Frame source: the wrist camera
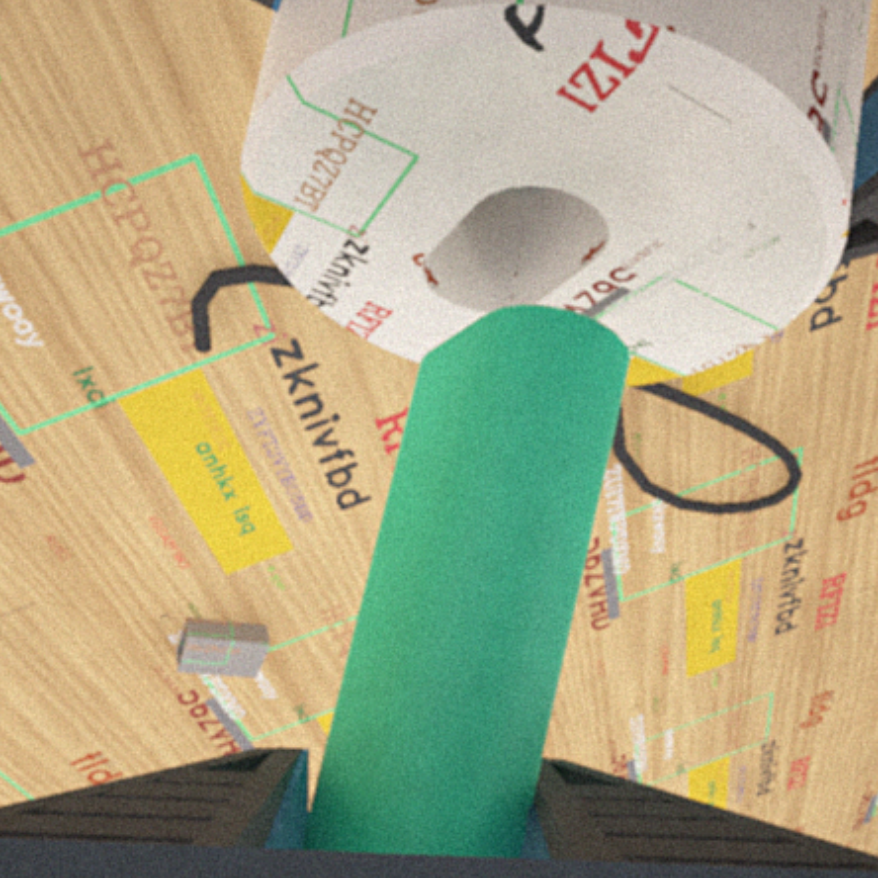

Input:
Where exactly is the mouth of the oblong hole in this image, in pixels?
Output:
(509, 257)
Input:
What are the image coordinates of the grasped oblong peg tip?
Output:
(518, 359)
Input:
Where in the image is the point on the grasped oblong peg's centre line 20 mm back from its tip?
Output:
(469, 566)
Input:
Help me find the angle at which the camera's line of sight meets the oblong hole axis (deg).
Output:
58
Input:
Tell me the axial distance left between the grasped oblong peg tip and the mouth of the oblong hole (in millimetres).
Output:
14.9
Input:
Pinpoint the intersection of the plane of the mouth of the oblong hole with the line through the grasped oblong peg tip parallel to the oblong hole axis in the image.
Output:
(542, 214)
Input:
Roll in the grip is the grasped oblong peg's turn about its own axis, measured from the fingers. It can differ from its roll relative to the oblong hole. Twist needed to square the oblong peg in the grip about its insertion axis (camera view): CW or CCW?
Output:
CCW
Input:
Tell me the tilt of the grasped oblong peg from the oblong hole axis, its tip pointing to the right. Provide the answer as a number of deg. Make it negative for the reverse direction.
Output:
4
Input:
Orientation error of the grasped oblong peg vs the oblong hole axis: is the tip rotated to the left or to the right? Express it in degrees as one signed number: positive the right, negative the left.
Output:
4
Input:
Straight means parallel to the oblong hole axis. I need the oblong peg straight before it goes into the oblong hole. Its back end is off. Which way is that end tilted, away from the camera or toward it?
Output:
Away from the camera.
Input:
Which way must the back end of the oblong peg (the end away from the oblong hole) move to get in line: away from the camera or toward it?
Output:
Toward it
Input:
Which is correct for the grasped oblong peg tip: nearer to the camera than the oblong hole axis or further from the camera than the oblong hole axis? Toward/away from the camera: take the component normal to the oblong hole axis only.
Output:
Nearer
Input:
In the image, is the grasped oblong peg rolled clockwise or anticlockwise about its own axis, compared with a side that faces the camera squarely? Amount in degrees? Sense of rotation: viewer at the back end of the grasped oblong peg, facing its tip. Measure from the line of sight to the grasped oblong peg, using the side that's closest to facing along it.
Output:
26° clockwise
